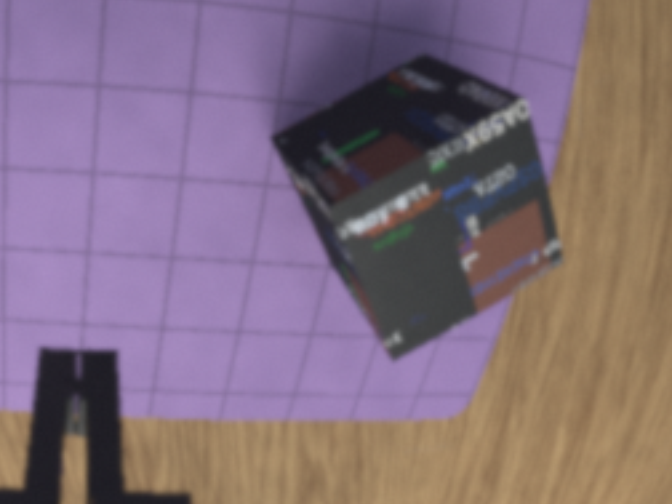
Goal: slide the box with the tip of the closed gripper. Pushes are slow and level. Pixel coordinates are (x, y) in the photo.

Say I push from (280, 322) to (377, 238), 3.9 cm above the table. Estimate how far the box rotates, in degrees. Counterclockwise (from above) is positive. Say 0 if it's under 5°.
0
